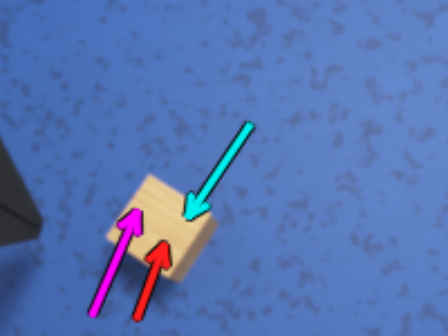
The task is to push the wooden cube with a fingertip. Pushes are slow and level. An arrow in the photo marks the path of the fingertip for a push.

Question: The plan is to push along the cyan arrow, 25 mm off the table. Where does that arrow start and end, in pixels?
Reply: From [249, 125] to [188, 215]

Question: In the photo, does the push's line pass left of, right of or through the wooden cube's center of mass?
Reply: Right of it

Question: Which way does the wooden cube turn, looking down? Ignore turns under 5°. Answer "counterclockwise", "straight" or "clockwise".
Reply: clockwise
